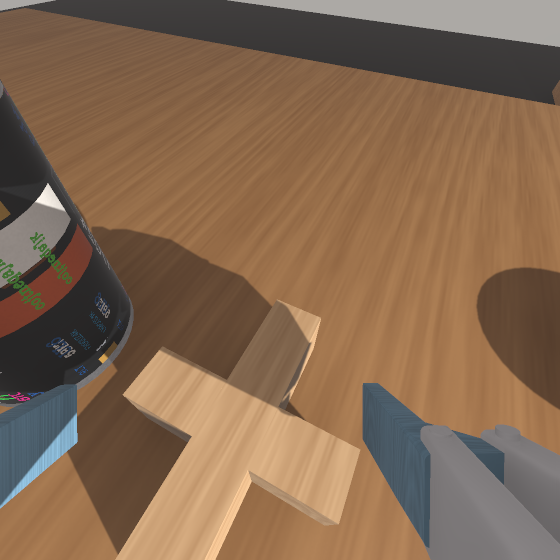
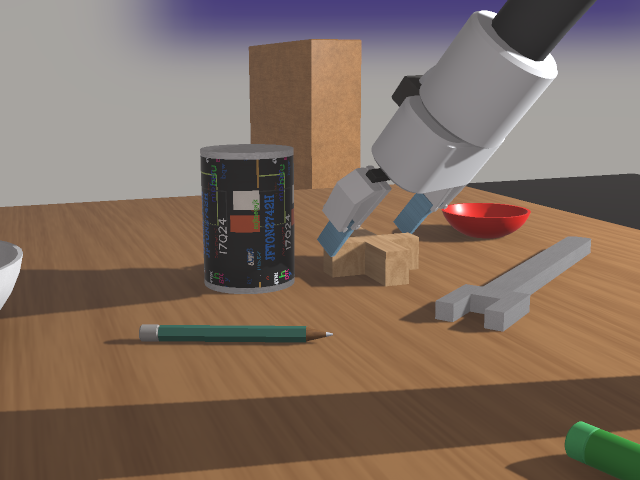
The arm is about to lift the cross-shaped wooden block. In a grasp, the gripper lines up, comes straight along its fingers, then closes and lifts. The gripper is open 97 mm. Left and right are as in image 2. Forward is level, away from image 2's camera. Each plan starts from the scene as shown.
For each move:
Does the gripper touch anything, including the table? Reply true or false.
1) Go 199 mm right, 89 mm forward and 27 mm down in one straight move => true
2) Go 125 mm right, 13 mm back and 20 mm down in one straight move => true
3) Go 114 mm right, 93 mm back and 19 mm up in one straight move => false
